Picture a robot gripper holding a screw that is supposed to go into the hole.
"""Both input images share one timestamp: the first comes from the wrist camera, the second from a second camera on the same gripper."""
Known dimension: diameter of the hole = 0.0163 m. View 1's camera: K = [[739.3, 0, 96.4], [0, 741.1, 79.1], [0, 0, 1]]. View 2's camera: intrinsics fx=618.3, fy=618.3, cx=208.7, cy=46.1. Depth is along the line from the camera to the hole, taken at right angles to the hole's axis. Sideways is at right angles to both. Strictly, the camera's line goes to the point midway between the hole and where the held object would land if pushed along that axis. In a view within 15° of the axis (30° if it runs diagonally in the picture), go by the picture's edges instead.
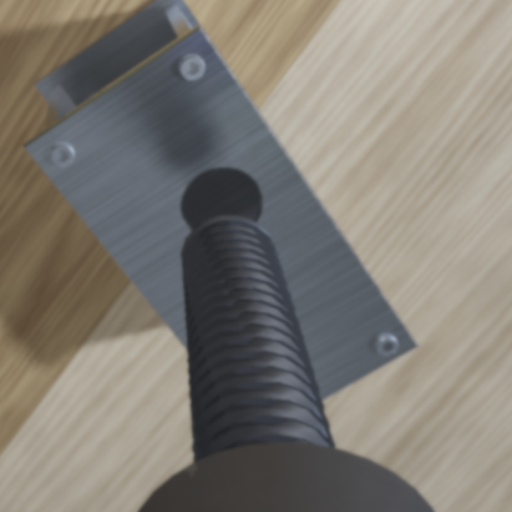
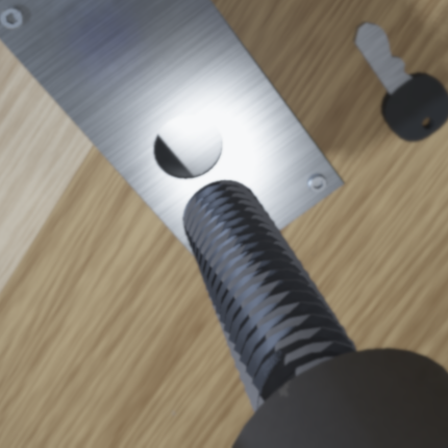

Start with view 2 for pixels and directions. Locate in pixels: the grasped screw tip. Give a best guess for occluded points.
(220, 213)
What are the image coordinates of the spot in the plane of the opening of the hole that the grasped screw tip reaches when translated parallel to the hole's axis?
(202, 159)
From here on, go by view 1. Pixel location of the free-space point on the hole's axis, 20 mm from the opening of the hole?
(243, 259)
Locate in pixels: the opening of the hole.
(221, 205)
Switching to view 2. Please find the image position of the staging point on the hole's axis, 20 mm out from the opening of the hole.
(200, 191)
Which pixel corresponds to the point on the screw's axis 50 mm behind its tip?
(330, 426)
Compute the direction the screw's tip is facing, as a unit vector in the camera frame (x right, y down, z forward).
[-0.25, -0.26, 0.93]
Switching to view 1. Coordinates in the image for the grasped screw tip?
(228, 255)
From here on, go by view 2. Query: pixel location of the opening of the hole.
(188, 148)
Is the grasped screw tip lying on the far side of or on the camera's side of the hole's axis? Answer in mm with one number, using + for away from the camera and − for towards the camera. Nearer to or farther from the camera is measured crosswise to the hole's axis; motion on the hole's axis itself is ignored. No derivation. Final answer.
+3.8
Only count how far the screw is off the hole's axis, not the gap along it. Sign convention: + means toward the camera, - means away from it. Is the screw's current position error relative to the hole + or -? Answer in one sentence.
The error is -.
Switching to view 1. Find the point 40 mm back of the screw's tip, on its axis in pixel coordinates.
(262, 446)
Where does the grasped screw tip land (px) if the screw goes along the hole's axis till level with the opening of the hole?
(205, 191)
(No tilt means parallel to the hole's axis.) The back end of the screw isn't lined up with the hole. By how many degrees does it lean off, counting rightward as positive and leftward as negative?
-5°
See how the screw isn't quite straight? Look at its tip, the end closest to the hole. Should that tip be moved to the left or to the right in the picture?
Left
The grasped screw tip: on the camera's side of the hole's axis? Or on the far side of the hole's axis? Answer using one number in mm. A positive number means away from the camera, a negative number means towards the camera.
-4.0
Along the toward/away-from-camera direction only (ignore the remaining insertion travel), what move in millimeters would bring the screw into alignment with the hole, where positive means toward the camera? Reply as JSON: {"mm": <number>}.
{"mm": -4.0}
